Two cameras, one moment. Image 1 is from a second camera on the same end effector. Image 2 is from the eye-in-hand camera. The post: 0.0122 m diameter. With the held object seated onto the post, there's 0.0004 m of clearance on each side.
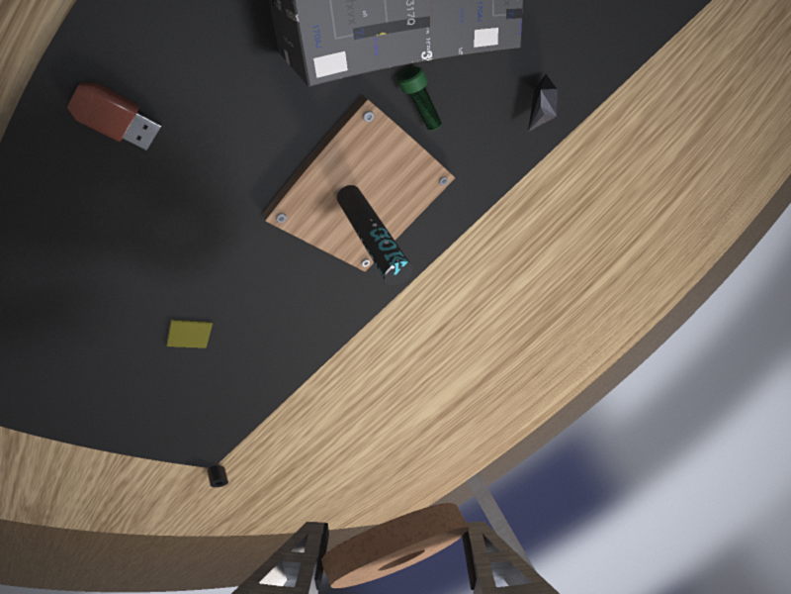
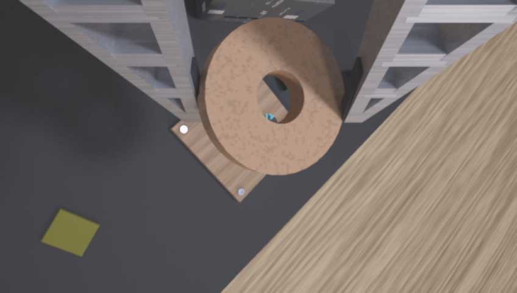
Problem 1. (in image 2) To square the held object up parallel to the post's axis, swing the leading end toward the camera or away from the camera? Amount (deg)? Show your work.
Leading end at (268, 99)
10 mm back along its center line: (286, 95)
If it were straight, that would be at (286, 95)
The difference has a component of 0.0 px toward the camera
At about 3.74 px/mm, that's 0.0 / 3.74 = 0.0 mm
Its back end leans asin(0.0 / 10) = 0° that way
Answer: 0 degrees
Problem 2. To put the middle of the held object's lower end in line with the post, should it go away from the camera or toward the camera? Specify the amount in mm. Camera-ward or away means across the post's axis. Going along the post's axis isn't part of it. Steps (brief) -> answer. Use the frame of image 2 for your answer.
Image 2: leading end at (268, 99), post at (268, 125)
Image 1: leading end at (390, 536), post at (398, 273)
Let g be the gap along the axis, d the offset away from image 2's camera, and s the offset downward in image 2
s ≈ -8.8 mm
In image 2 it looks 0.5 mm out along the axis: 0.43 g + 0.9 d + 0.05 s = 0.5
In image 1 it looks 54.8 mm out along the axis: 0.76 g + 0.18 d + 0.63 s = 54.8
Solving: g = 89.3 mm, d = -41.6 mm
Answer: Away, 41.6 mm
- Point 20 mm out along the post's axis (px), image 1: (421, 309)
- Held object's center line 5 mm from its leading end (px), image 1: (398, 553)
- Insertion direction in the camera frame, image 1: [-0.40, -0.67, 0.62]
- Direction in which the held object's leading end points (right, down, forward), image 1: [-0.40, -0.67, 0.62]
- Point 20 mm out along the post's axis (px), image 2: (285, 124)
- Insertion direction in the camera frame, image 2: [-0.40, -0.03, 0.91]
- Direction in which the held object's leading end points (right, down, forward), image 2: [-0.40, -0.03, 0.91]
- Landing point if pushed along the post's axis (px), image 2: (191, 116)
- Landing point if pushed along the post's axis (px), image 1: (292, 299)
